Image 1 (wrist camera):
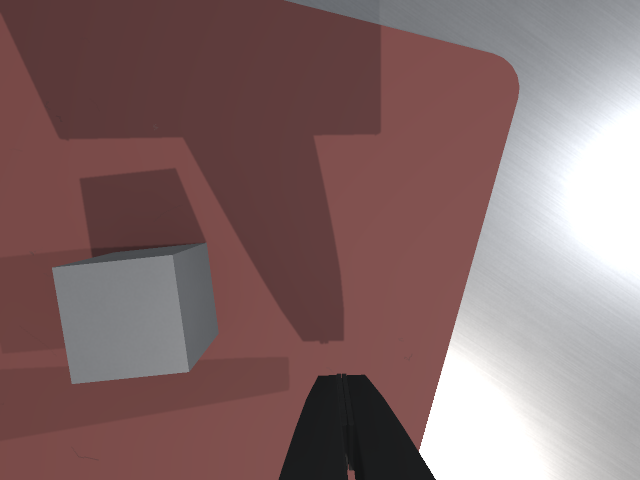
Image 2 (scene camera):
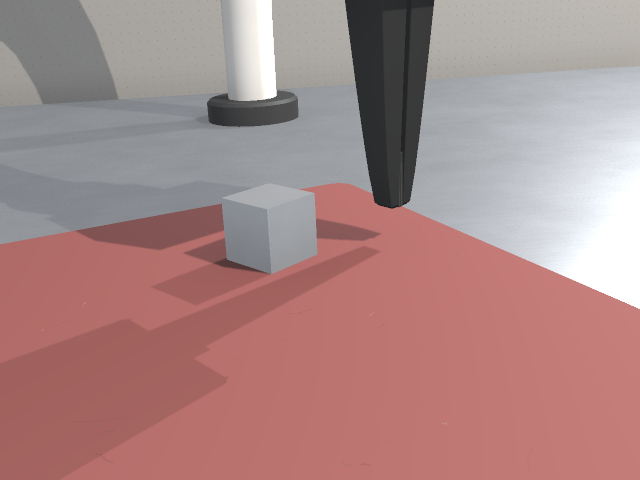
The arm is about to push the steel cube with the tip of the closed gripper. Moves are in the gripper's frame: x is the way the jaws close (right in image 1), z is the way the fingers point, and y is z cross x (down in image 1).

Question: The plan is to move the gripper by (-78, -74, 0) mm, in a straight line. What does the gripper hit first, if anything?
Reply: The steel cube

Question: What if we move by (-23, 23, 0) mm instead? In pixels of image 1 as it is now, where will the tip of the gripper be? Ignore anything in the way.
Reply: (267, 463)

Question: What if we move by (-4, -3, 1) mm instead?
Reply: (327, 380)

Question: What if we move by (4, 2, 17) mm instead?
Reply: (351, 374)

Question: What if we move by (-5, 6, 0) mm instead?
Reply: (326, 409)

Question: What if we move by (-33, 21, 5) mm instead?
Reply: (237, 448)
